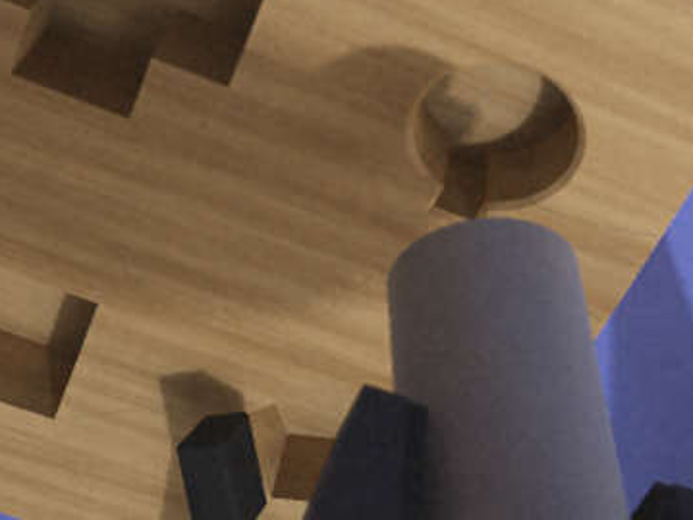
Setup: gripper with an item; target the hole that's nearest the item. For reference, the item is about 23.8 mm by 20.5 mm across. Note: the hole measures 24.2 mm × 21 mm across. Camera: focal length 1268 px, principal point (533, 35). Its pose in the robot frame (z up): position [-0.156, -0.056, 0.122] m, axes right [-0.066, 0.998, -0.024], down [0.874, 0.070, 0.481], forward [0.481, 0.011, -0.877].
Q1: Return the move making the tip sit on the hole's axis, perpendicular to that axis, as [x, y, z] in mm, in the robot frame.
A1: [0.1, -0.1, 0.0]
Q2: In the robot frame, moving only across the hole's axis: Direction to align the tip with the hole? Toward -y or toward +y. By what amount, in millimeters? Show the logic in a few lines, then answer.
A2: Move to the right ≈ -0.1 mm, along [0.02, 1.00, 0.00]
Move away from the viewer ≈ 0.1 mm, along [1.00, -0.02, 0.00]
y: -0.1 × 1.0 + 0.1 × -0.02 = -0.1 mm
Final answer: -y, 0.1 mm
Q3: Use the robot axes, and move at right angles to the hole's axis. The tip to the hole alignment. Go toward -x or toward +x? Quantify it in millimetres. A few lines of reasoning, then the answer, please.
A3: Move to the right ≈ -0.1 mm, along [0.02, 1.00, 0.00]
Move away from the viewer ≈ 0.1 mm, along [1.00, -0.02, 0.00]
x: -0.1 × 0.02 + 0.1 × 1.0 = 0.1 mm
Final answer: +x, 0.1 mm
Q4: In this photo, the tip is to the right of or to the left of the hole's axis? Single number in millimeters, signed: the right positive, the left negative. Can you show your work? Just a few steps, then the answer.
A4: Tip at (483, 279), hole at (495, 138)
Gap along the axis ≈ 27.4 mm
Pushed straight in, it lands at (496, 137)
Its miss has a component of 0.4 px to the right
Scale that way ≈ 7.98 px/mm
Offset = 0.4 / 7.98 = 0.1 mm
Final answer: 0.1
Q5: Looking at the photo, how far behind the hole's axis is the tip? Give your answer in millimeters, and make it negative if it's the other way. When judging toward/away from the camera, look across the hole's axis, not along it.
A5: -0.1
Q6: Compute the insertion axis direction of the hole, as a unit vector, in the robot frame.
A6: [0.00, 0.00, -1.00]
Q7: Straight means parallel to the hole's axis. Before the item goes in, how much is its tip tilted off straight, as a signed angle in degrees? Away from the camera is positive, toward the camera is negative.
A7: -13°
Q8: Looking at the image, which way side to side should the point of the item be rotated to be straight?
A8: Right
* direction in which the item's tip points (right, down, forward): [-0.14, -0.67, 0.73]
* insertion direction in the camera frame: [0.02, -0.48, 0.88]
